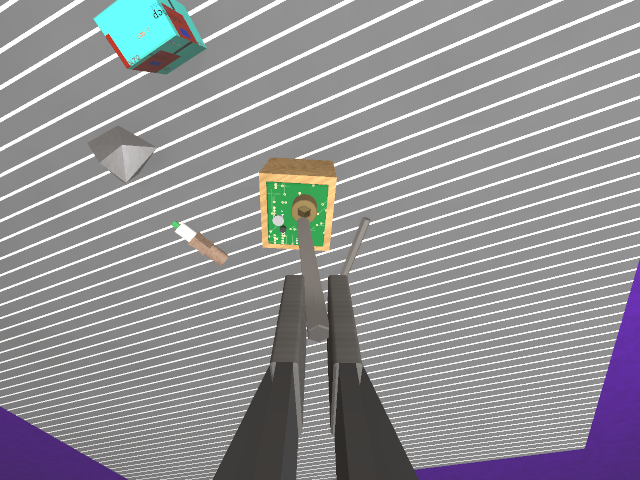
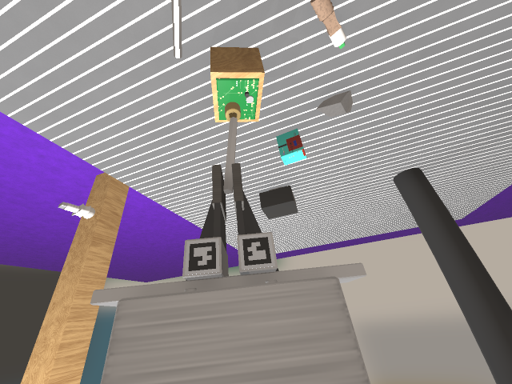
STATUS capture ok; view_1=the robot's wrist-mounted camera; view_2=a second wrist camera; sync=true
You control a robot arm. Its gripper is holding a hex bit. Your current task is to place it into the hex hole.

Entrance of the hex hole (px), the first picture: [303, 212]
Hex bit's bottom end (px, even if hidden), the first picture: [302, 222]
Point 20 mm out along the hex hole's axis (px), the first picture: [301, 230]
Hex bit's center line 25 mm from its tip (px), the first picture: [306, 247]
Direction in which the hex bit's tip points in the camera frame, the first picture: [-0.09, -0.48, 0.87]
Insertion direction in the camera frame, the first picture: [0.02, -0.49, 0.87]
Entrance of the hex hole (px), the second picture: [233, 115]
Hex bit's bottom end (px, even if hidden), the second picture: [233, 119]
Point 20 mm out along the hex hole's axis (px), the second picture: [234, 131]
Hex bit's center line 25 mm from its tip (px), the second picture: [232, 141]
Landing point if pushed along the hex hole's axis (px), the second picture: [233, 113]
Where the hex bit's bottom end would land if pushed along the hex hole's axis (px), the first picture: [303, 216]
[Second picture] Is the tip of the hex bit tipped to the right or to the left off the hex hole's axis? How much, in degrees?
6.3° right
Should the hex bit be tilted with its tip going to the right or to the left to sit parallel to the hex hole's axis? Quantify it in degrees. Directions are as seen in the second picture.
6.3° left
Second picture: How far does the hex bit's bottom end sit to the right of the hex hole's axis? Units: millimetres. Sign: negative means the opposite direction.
0
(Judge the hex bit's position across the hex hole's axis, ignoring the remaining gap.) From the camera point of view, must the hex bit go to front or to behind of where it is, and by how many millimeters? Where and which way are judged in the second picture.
To behind, 2 mm
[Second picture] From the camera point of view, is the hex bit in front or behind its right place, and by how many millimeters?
In front, 2 mm
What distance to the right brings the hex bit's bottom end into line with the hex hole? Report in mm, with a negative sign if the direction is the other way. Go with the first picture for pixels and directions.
0
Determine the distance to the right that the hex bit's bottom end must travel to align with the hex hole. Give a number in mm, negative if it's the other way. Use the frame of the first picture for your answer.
0
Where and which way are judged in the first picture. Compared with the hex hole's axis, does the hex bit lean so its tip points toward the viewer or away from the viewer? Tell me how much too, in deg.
1.4° away
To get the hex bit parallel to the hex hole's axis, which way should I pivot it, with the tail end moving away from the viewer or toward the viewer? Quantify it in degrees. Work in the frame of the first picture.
1.4° away
